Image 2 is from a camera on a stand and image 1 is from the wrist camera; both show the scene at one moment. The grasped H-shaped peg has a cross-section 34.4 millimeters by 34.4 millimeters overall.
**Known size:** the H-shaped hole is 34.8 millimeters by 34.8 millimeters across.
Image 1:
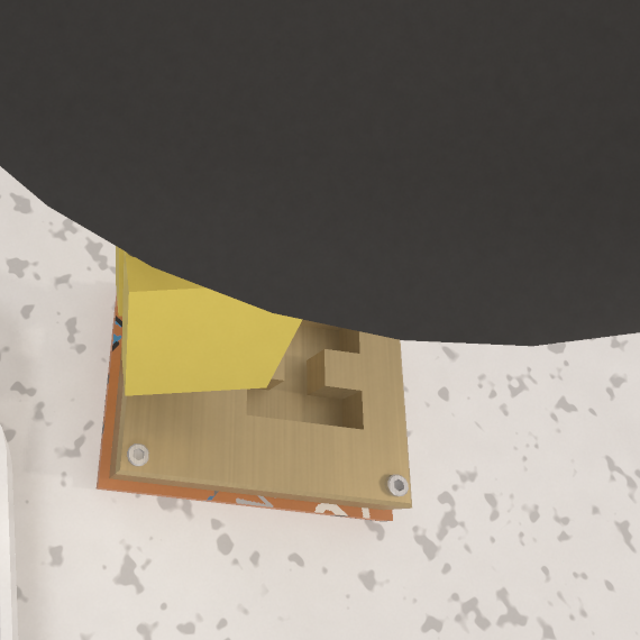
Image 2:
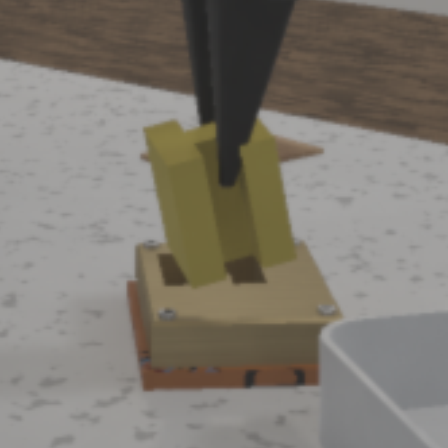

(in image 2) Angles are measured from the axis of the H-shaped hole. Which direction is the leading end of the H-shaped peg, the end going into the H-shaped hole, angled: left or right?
right

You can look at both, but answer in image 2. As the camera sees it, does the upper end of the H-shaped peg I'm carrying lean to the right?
No

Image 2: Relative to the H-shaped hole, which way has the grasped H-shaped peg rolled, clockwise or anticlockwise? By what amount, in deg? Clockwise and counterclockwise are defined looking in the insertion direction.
8° anticlockwise

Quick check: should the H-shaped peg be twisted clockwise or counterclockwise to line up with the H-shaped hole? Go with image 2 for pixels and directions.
clockwise

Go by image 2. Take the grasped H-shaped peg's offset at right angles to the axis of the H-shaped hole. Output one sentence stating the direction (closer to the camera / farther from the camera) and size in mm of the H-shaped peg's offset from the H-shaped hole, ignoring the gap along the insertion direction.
The H-shaped peg is 39.9 mm closer to the camera.

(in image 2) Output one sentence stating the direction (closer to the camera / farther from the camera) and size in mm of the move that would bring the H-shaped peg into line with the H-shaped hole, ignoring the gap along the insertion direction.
Move it 39.9 mm farther from the camera.

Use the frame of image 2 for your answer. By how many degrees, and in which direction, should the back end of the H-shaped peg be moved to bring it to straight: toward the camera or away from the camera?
10°, away from the camera

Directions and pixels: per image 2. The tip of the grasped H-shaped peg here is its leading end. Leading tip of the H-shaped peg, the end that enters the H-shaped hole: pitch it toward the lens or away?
Toward the lens
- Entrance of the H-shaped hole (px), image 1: (304, 364)
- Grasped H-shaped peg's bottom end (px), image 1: (186, 331)
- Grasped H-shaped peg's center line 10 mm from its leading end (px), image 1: (191, 309)
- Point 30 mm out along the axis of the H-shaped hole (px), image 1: (359, 329)
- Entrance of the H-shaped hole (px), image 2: (210, 268)
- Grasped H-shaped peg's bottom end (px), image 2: (230, 251)
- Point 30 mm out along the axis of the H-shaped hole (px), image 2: (211, 184)
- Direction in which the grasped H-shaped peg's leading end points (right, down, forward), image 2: [0.19, 0.94, 0.30]
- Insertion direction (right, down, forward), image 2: [0.00, 0.99, 0.15]
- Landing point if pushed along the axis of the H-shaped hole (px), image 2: (230, 307)
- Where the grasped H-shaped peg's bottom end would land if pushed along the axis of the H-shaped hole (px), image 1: (170, 353)
